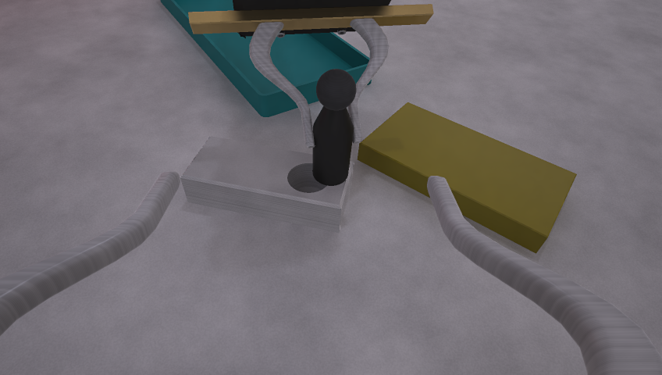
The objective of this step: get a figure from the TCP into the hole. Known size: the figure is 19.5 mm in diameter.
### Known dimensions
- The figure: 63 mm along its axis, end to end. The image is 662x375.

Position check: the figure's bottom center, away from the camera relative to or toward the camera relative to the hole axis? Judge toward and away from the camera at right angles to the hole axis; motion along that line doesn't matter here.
Away
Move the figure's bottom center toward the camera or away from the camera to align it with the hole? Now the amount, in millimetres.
Toward, 3.2 mm
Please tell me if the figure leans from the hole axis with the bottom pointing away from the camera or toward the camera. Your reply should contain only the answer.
Away
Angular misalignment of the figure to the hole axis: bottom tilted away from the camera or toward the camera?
Away
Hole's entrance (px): (308, 177)
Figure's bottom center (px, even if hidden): (330, 172)
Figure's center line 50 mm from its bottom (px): (335, 97)
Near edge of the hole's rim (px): (307, 192)
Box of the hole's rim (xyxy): [287, 163, 329, 192]
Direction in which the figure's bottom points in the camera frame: [-0.05, 0.63, 0.78]
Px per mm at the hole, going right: 1.9
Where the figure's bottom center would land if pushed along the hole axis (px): (330, 174)
